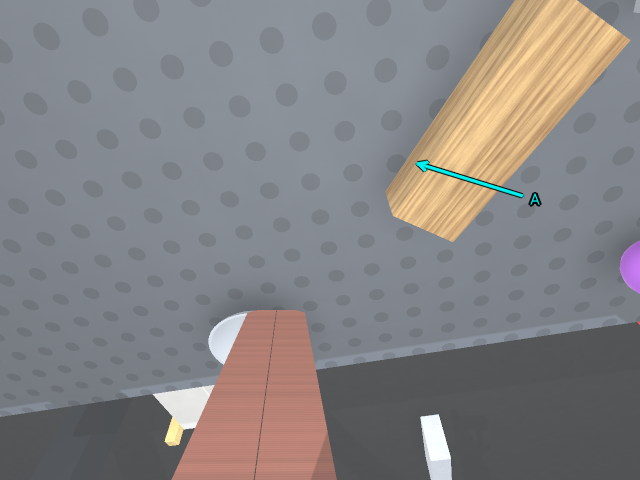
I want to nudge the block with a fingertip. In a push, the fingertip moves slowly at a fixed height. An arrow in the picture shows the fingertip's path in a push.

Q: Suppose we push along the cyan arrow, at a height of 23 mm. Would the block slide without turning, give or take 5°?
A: No.
